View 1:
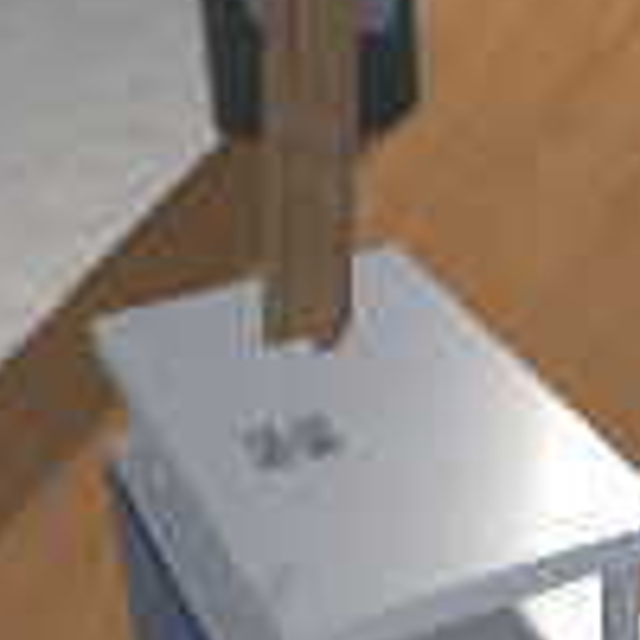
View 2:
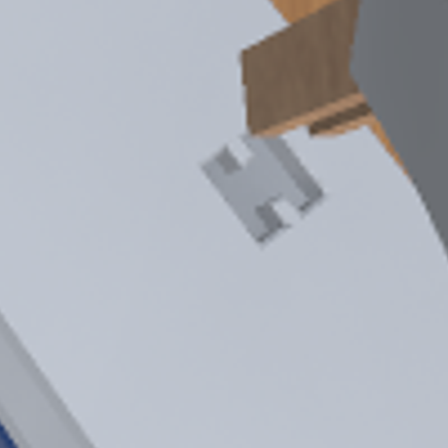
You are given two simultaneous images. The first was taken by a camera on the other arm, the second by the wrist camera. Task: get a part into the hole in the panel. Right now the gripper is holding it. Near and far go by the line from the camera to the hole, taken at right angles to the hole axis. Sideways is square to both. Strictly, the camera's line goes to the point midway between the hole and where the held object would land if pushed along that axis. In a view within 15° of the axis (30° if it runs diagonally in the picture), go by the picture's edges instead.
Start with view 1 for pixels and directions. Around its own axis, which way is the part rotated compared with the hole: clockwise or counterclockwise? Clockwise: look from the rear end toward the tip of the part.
clockwise

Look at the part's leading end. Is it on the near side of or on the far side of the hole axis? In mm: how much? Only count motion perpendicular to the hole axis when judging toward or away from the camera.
7.0 mm to the near side

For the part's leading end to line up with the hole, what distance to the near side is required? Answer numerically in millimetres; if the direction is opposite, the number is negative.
-7.0

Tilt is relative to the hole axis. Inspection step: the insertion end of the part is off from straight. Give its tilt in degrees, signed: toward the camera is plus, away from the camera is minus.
2°

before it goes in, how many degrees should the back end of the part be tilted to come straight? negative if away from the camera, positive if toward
+2°

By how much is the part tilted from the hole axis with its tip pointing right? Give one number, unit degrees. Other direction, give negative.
-6

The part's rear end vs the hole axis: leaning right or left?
right
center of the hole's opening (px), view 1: (290, 439)
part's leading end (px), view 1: (306, 333)
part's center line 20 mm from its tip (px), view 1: (309, 181)
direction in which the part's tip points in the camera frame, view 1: [-0.03, 0.92, 0.40]
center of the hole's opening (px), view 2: (265, 179)
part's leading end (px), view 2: (286, 94)
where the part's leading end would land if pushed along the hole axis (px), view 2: (215, 129)
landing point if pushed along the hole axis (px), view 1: (320, 465)

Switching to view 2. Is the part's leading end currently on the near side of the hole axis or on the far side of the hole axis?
near side

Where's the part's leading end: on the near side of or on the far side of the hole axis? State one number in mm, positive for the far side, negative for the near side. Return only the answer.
-2.6

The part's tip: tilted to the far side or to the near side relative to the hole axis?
far side
